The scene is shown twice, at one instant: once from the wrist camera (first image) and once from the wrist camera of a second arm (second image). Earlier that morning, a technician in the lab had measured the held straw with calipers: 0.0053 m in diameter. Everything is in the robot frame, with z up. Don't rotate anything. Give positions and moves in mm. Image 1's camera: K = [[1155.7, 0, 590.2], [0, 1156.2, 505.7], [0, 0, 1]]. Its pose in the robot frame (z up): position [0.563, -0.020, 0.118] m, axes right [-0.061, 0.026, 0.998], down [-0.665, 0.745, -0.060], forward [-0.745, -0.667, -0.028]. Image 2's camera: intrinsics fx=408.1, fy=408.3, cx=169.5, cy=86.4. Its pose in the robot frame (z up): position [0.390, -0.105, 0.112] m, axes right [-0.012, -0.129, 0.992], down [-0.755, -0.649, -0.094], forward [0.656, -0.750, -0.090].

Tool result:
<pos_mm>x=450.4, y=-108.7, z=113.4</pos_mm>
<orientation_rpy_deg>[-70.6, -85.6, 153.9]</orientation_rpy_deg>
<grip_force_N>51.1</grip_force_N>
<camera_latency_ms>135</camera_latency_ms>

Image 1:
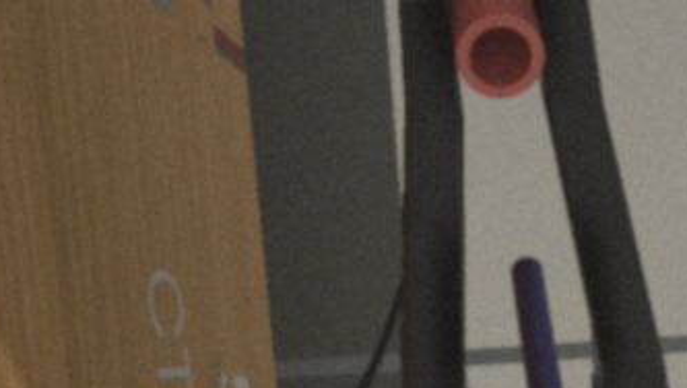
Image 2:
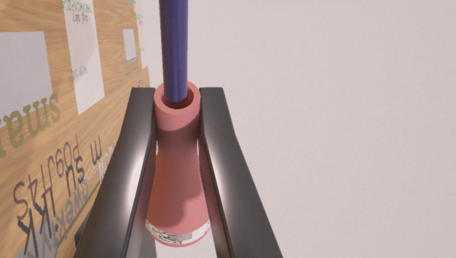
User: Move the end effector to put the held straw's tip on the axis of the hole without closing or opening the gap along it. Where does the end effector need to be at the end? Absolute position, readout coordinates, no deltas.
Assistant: x=472.7, y=-108.8, z=114.2
